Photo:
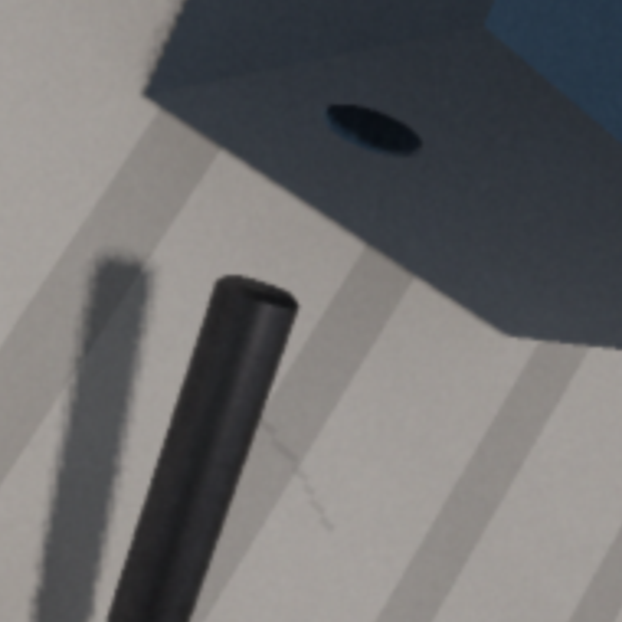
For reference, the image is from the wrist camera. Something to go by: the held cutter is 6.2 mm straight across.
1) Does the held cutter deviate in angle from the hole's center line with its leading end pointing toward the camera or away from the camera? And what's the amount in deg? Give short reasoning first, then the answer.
If it were straight, the held cutter would be seen about 78° from end-on
It's seen about 98° from end-on
Its back end leans 98 - 78 = 20° away from the camera, so its leading end points toward the camera
So: Toward, 20°
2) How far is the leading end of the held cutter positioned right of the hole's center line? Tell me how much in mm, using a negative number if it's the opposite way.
-2.9
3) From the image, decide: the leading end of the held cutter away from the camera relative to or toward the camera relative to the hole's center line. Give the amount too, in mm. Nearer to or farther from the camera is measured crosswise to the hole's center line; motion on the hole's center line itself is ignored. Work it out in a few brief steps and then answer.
Leading end at (260, 285), hole at (371, 131)
Gap along the axis ≈ 14.4 mm
Pushed straight in, it lands at (340, 104)
Its miss has a component of 13.9 px toward the camera
Scale that way ≈ 5.32 px/mm
Offset = 13.9 / 5.32 = 2.6 mm
So: Toward, 2.6 mm
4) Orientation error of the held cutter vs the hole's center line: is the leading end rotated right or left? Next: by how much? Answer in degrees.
Left, 5°
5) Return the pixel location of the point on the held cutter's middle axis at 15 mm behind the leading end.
(196, 476)
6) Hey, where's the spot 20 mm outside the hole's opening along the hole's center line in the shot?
(264, 377)
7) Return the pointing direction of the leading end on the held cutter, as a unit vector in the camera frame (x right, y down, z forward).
[0.27, -0.92, -0.27]
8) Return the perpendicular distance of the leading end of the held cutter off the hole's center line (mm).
3.9 mm
